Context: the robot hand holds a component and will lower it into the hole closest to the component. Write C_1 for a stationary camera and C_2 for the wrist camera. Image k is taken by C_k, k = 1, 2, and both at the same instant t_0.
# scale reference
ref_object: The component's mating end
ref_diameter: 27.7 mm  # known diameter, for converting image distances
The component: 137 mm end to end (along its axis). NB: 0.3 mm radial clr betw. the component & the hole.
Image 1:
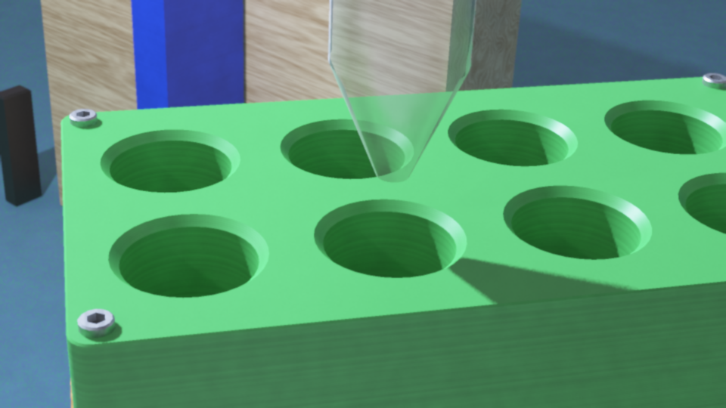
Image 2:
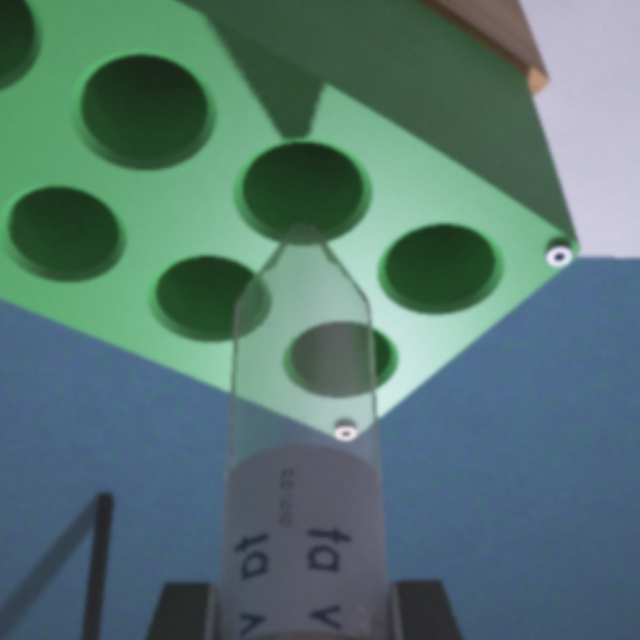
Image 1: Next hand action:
It's lined up and straight, so slide it straight in.
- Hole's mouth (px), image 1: (390, 236)
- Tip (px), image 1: (392, 174)
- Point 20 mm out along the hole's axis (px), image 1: (395, 151)
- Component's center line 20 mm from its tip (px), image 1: (398, 84)
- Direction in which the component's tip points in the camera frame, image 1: [-0.04, 0.88, 0.48]
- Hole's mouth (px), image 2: (302, 194)
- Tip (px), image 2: (303, 236)
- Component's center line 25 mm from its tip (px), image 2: (303, 316)
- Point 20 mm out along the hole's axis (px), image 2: (302, 251)
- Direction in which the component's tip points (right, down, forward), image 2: [-0.01, -0.85, 0.53]
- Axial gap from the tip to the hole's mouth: 14.7 mm
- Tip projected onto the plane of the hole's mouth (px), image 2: (303, 195)
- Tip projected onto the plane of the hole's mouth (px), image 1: (389, 236)
